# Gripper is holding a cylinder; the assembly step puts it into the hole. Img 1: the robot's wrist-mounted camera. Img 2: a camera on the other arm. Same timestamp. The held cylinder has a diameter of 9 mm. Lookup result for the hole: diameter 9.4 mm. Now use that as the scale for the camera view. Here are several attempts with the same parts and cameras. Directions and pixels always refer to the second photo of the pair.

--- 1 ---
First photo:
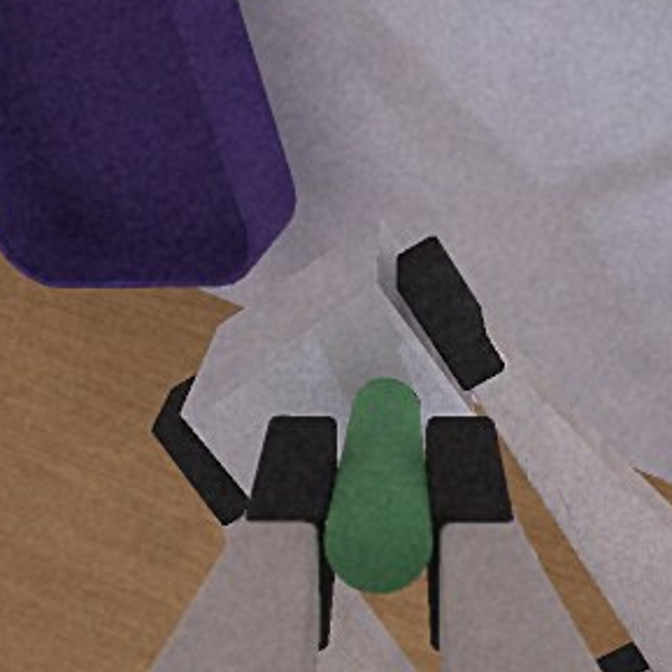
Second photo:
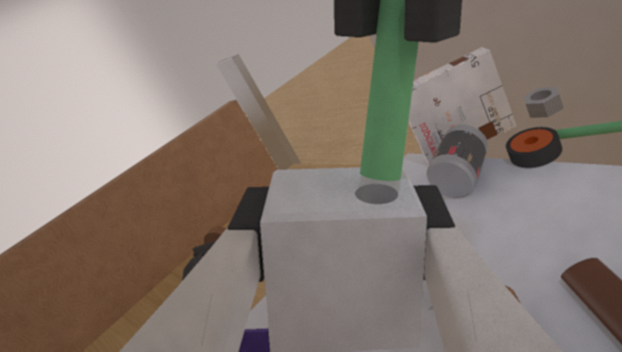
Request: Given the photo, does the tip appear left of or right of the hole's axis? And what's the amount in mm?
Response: Right, 1 mm
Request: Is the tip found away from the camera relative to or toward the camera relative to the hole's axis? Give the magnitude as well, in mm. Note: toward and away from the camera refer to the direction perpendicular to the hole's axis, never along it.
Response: Away, 1 mm
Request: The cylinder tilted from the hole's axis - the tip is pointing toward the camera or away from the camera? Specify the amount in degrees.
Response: Toward, 12°

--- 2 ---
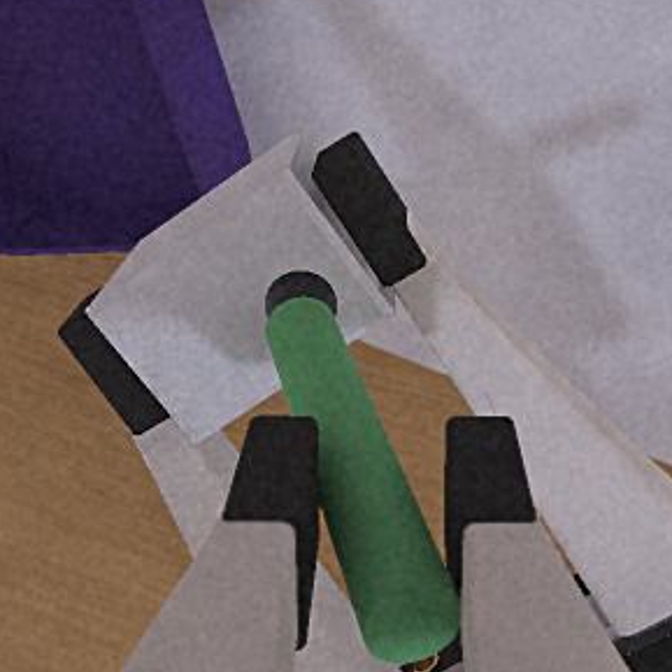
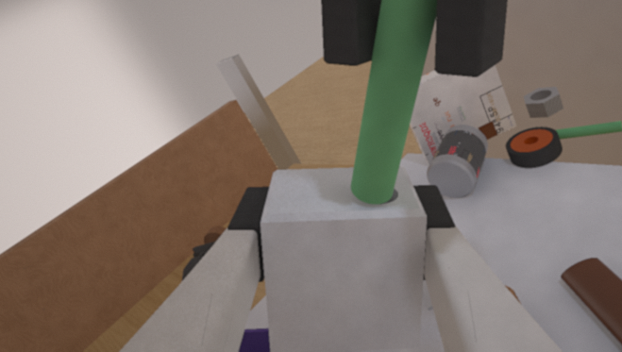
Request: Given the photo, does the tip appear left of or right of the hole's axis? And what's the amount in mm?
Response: Left, 1 mm
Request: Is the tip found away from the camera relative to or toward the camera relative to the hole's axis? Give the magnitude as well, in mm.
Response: Toward, 2 mm
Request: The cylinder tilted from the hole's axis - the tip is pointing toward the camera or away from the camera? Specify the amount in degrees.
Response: Away, 16°

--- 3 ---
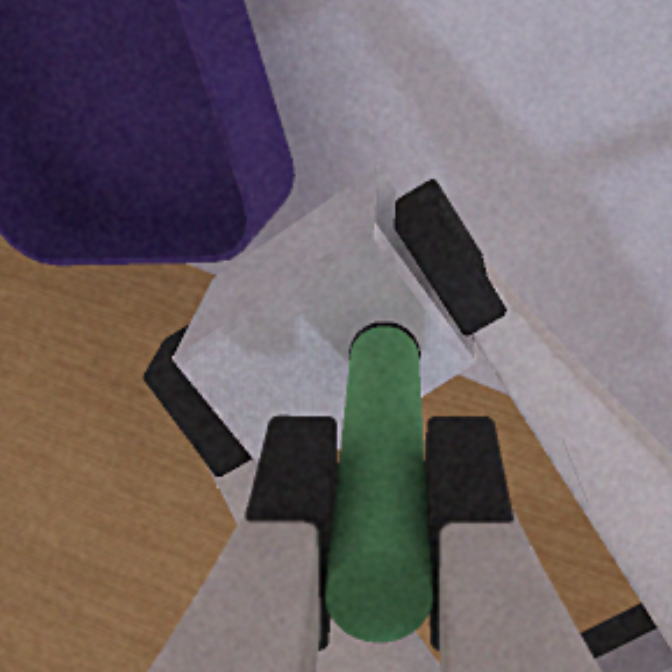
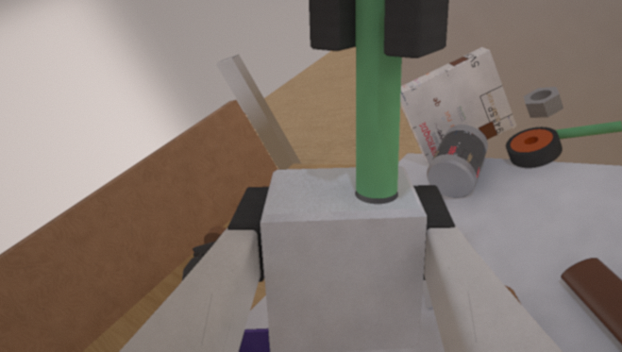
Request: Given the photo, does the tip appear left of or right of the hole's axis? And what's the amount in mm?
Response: 0 mm
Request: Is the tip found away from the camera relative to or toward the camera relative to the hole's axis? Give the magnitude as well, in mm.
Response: 0 mm
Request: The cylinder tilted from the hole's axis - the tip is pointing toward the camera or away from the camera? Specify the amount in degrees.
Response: 0°

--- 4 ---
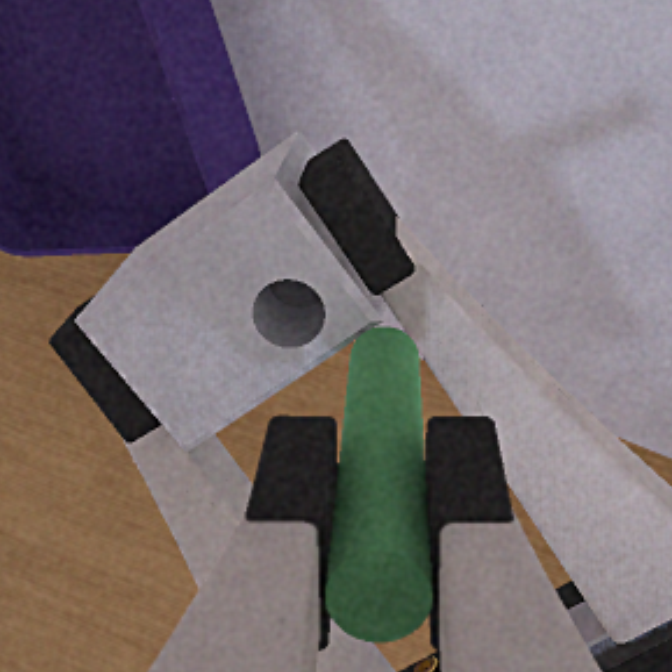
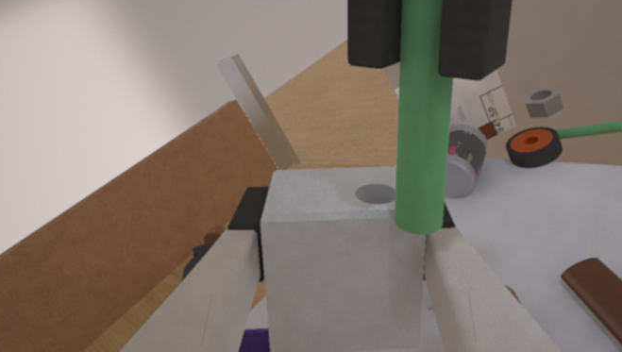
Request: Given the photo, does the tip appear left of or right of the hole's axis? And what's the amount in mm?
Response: Right, 9 mm
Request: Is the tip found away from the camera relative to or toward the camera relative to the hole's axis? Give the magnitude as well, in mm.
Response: Toward, 11 mm
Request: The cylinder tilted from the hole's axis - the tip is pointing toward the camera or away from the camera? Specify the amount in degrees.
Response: 0°

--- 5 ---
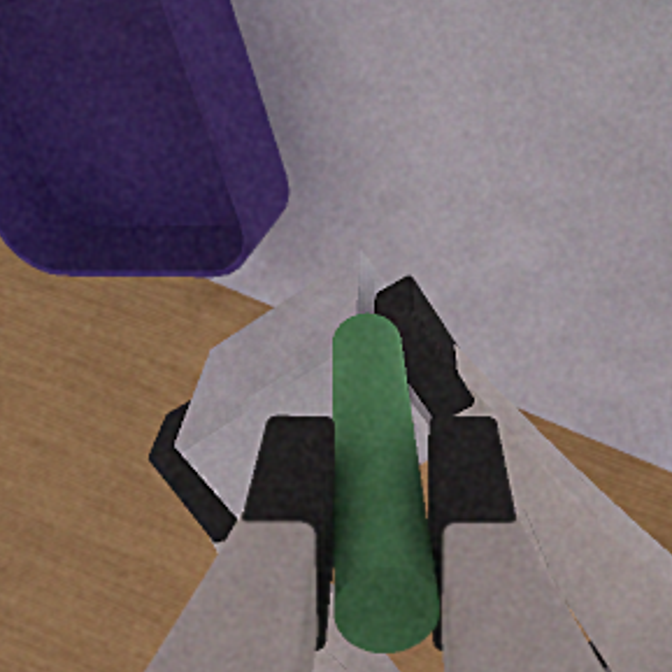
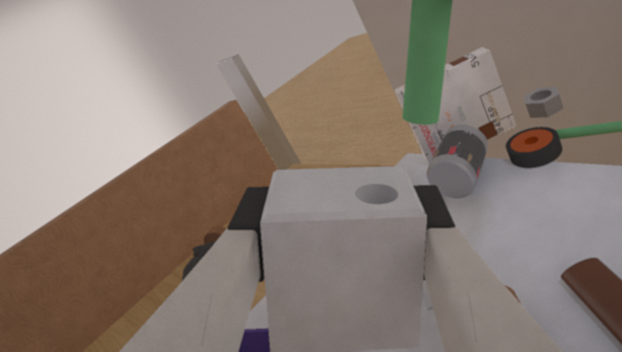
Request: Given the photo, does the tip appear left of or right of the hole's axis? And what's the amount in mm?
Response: Right, 9 mm
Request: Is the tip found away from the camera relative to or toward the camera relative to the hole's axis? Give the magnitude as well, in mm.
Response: Away, 19 mm
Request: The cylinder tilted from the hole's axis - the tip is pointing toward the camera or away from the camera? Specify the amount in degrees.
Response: Away, 2°
